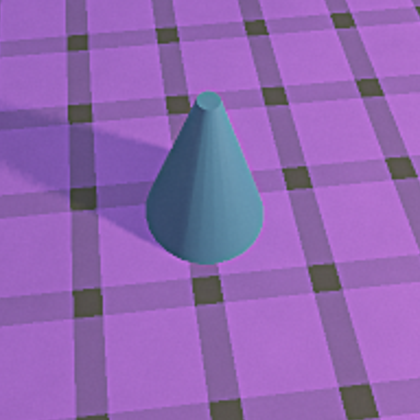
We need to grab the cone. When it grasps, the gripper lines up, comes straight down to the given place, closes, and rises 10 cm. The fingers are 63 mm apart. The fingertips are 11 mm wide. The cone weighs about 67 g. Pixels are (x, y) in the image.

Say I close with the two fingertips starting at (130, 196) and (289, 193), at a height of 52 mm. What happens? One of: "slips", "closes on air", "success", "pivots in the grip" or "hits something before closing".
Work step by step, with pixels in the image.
Way in: clear.
Between the pads: nothing. They close 9 mm to the side of it.
Answer: closes on air
